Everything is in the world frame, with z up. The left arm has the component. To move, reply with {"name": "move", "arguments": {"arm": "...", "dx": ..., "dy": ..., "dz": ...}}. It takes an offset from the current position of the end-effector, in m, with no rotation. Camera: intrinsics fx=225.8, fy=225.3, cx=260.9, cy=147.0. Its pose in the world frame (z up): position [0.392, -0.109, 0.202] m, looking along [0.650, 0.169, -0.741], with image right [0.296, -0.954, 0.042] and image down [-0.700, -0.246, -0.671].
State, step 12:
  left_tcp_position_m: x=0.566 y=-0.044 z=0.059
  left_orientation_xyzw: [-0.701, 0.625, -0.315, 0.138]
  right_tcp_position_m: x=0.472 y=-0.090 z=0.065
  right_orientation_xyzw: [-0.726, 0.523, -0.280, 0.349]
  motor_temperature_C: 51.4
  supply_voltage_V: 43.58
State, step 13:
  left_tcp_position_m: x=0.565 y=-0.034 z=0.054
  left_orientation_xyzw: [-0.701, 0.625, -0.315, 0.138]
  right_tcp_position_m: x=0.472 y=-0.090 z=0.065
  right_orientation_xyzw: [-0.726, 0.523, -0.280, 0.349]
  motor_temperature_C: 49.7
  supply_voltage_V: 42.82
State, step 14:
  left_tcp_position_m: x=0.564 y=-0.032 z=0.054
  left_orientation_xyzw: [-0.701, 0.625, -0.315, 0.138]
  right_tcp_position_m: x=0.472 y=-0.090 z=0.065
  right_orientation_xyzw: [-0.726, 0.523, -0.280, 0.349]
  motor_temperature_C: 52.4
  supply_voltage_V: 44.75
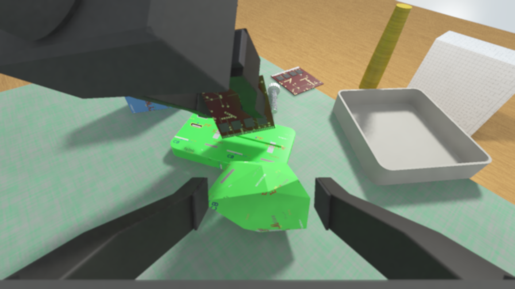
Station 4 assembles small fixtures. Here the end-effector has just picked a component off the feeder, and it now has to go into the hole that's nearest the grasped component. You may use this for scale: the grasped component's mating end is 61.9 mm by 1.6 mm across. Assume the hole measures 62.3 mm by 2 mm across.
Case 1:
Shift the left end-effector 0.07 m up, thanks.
{"name": "move", "arguments": {"arm": "left", "dx": 0.000, "dy": 0.000, "dz": 0.070}}
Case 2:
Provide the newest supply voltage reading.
44.75 V
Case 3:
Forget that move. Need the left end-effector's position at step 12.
x=0.566 y=-0.044 z=0.059
